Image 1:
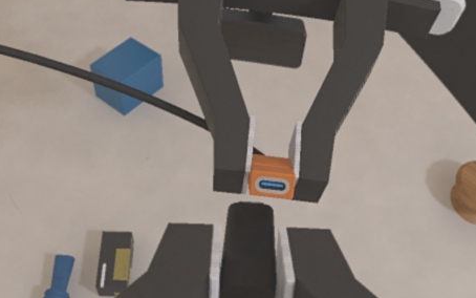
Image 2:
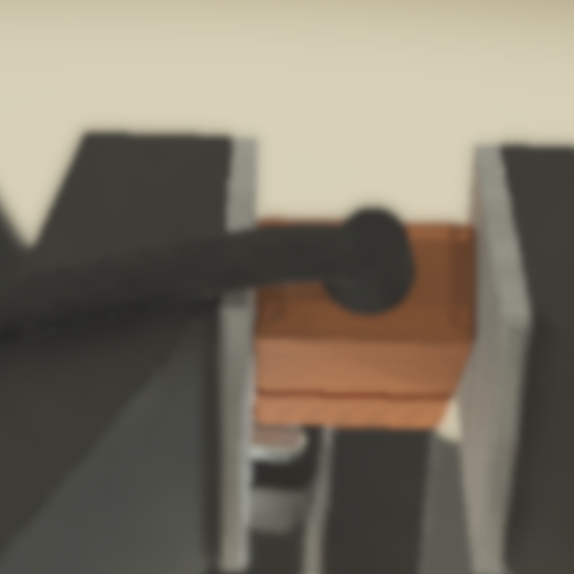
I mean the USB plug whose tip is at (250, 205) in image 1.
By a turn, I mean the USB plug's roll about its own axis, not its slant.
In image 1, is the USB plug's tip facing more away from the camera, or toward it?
away

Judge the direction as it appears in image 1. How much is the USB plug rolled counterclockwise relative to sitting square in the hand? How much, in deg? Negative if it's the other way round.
0
